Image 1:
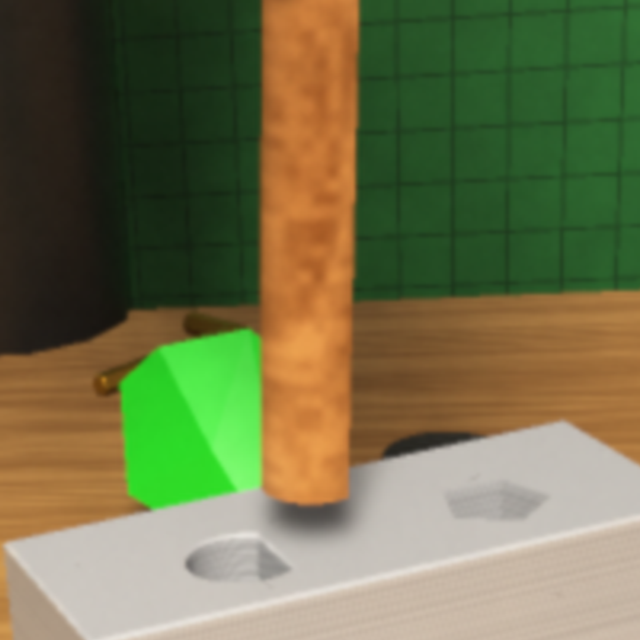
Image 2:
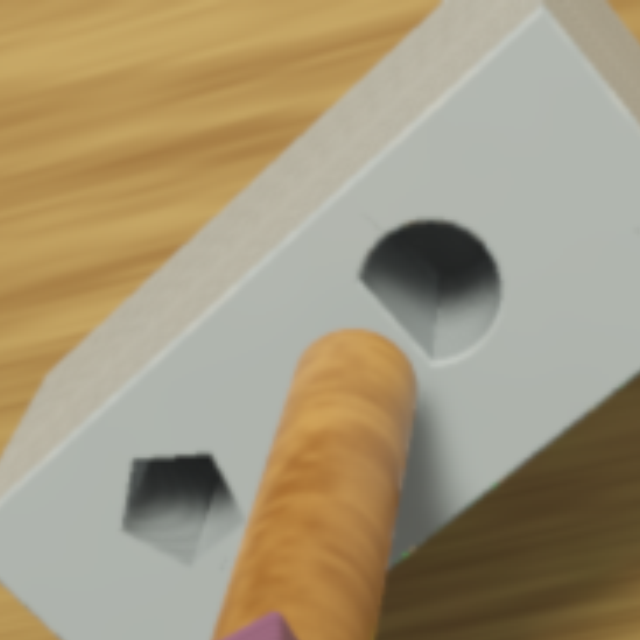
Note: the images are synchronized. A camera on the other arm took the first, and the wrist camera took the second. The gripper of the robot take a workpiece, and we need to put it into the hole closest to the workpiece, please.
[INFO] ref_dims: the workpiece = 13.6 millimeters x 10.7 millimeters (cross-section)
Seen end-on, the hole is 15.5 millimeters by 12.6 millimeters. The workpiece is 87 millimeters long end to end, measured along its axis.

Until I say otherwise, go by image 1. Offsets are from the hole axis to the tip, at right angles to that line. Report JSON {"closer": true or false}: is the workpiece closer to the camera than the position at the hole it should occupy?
{"closer": false}
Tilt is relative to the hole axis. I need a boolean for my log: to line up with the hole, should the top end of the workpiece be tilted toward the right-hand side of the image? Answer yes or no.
no
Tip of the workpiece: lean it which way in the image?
Right
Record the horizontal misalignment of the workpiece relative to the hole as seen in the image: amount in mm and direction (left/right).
10 mm right
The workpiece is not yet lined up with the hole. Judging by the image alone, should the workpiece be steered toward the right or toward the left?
Toward the left
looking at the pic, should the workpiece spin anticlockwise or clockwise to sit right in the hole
anticlockwise
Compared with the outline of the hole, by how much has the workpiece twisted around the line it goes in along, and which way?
Clockwise, 12°.
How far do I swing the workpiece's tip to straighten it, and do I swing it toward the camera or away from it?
2°, away from the camera
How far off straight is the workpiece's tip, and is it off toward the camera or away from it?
2°, toward the camera
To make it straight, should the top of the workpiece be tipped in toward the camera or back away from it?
It should be tipped 2 degrees in toward the camera.
